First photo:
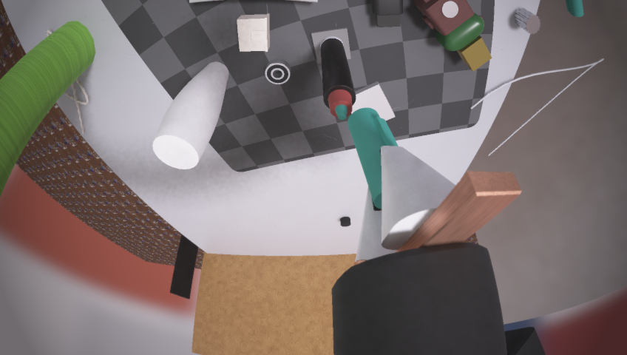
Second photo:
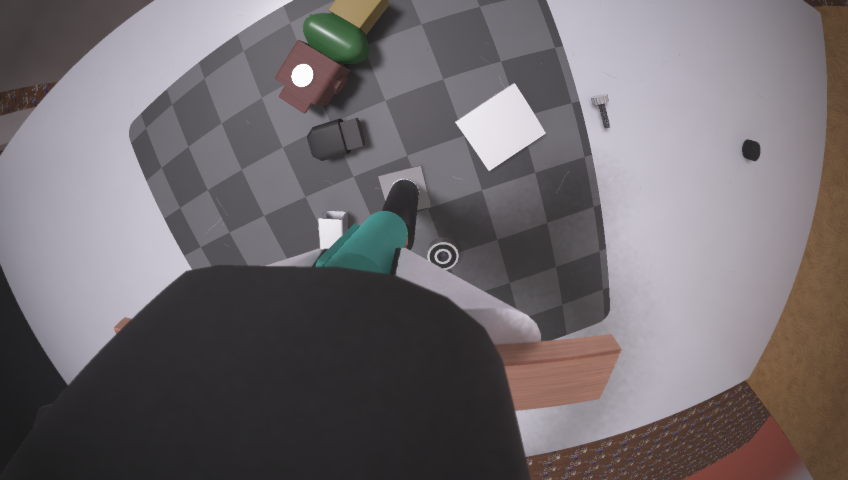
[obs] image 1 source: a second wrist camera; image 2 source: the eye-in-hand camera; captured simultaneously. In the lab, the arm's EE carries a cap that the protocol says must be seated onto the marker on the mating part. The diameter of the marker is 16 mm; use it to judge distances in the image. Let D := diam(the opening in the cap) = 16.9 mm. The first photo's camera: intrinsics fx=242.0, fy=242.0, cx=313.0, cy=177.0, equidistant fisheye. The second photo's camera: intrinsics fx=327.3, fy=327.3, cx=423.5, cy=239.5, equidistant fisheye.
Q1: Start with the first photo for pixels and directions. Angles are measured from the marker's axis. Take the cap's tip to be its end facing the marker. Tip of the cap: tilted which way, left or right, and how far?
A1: 8° to the left
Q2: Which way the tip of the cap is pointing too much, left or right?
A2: It points too much to the left.
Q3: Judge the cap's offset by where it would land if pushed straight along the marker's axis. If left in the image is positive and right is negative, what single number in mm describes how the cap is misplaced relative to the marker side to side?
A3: -12.4 mm
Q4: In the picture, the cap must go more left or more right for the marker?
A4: More left
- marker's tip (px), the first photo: (342, 117)
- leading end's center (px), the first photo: (363, 120)
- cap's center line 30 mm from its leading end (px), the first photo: (378, 156)
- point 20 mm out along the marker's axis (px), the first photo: (345, 139)
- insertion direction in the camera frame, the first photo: [0.00, -0.81, 0.59]
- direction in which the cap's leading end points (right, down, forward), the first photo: [-0.13, -0.79, 0.61]
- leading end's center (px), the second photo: (385, 233)
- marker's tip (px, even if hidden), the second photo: (388, 256)
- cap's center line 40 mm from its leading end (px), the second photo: (365, 266)
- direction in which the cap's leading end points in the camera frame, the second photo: [0.05, -0.29, 0.96]
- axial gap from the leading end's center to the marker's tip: 2.9 mm
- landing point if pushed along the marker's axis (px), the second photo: (385, 230)
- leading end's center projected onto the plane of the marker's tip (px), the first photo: (362, 117)
